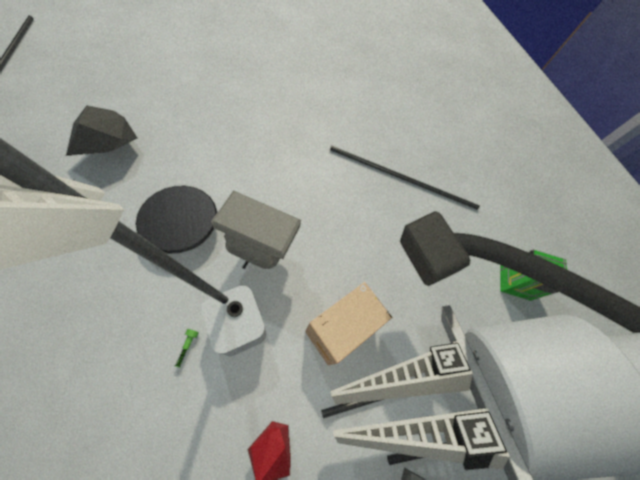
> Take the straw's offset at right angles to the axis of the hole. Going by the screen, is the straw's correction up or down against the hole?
The correction is down on the screen.
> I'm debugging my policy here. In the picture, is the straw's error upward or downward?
Upward
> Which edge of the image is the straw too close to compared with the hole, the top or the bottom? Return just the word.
top
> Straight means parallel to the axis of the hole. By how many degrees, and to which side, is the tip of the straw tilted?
5.6° to the right
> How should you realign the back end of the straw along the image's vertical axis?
Tilt it up
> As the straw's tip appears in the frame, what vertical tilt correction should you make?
Tip tilted down
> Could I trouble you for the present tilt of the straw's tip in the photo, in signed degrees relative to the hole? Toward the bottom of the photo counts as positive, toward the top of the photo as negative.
-3.2°
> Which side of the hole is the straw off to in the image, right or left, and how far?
Left, 7.1 mm
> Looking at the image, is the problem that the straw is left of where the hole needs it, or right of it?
It's left of it.
